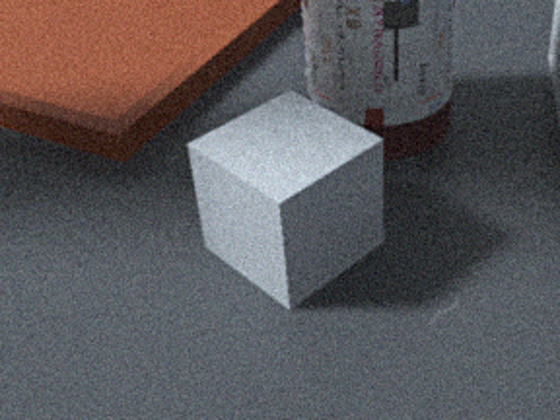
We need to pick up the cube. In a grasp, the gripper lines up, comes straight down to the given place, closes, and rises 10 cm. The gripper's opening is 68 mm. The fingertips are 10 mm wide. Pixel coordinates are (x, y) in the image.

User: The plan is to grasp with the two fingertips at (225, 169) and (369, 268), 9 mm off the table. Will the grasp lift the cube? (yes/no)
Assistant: yes
